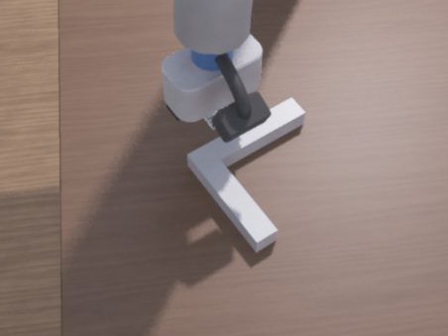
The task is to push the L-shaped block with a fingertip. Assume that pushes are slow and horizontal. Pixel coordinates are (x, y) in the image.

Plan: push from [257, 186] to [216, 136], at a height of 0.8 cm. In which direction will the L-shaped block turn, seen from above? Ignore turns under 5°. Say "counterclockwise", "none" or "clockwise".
none
